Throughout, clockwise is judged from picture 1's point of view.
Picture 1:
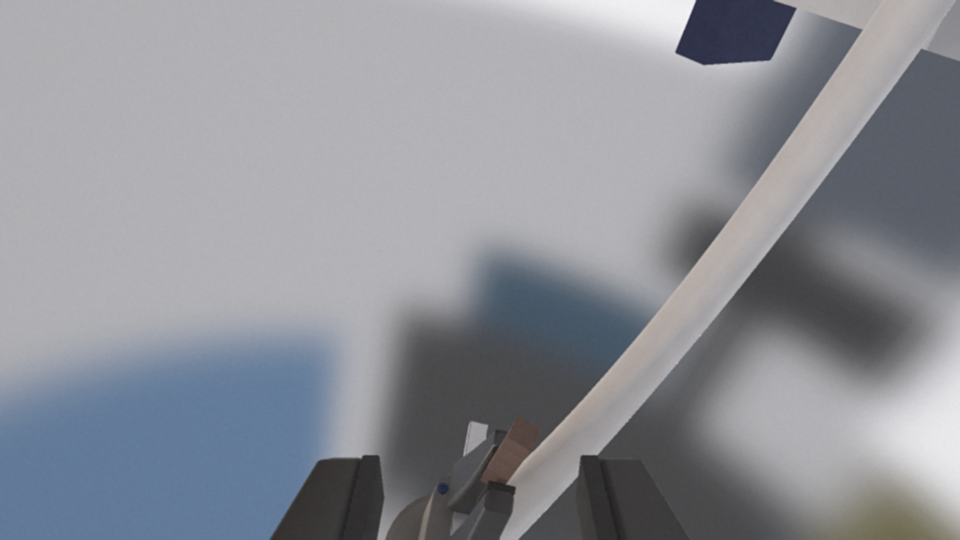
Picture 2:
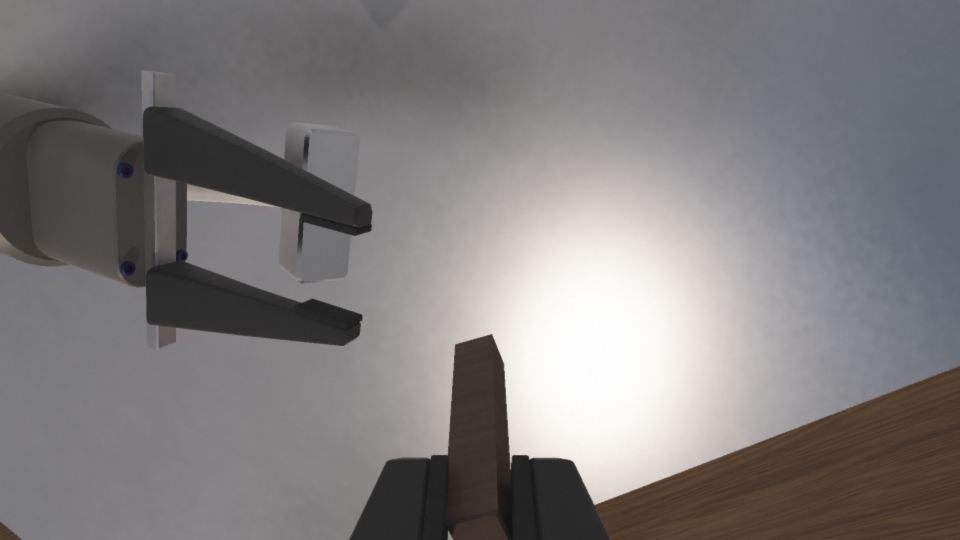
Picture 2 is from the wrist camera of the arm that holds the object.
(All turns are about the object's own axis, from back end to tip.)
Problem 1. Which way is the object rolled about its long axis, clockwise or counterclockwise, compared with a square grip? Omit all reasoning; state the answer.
Clockwise
